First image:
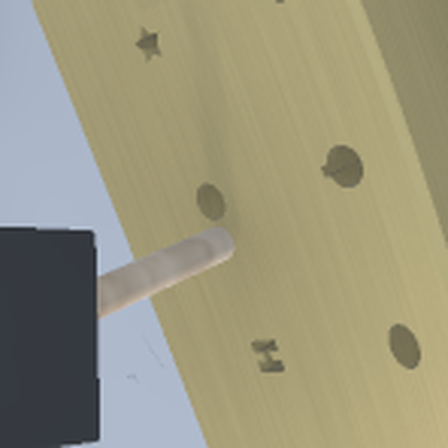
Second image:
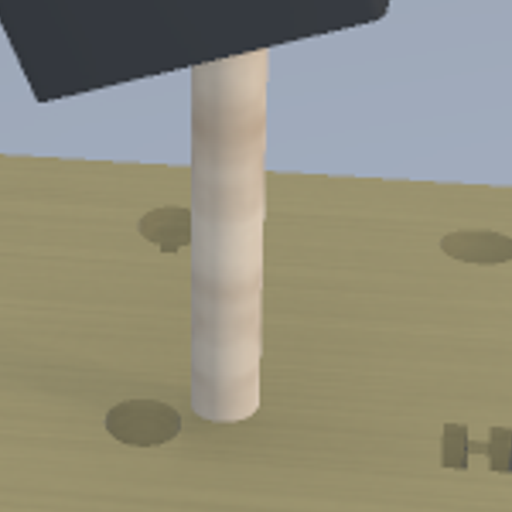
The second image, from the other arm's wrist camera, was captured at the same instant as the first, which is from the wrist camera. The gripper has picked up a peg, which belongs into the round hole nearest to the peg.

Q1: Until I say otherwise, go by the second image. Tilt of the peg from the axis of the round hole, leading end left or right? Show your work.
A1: Leading end at (224, 401)
20 mm back along its center line: (228, 117)
If it were straight, that would be at (243, 125)
The difference has a component of 14.9 px left
At about 17.52 px/mm, that's 14.9 / 17.52 = 0.9 mm
Its tail end leans asin(0.9 / 20) = 3° that way, so its leading end points right
So: right
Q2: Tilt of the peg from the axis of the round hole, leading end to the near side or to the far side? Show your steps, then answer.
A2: If it were straight, the peg would be seen about 52° from end-on
It's seen about 54° from end-on
Its tail end leans 54 - 52 = 2° to the far side, so its leading end points to the near side
So: near side
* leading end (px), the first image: (220, 243)
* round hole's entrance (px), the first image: (210, 202)
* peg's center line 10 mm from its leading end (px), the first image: (163, 268)
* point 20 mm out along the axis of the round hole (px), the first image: (88, 259)
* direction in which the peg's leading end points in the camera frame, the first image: [0.73, -0.38, 0.57]
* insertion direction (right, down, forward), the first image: [0.73, -0.42, 0.53]
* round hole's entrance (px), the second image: (143, 422)
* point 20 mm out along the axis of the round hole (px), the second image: (154, 149)
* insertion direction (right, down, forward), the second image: [0.02, 0.72, 0.70]
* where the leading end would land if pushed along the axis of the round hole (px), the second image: (223, 421)
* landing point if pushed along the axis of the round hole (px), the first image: (228, 238)
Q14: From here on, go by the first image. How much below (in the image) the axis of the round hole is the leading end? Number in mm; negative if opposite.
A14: 5.0
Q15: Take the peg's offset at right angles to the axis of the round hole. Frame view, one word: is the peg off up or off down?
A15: down
